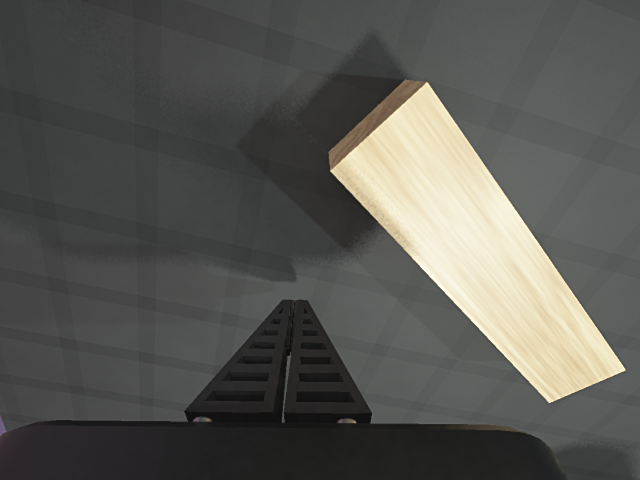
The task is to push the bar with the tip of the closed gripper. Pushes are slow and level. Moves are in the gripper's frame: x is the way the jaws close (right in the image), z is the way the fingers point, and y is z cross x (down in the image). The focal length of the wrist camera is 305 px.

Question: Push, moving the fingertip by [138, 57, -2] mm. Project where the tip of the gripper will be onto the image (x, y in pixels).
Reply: [561, 391]

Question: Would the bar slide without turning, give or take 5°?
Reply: Yes

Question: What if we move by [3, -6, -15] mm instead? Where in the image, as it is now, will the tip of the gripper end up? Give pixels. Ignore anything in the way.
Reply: [300, 318]

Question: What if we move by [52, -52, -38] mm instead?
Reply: [494, 250]

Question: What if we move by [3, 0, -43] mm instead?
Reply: [295, 400]

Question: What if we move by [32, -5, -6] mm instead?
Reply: [371, 304]
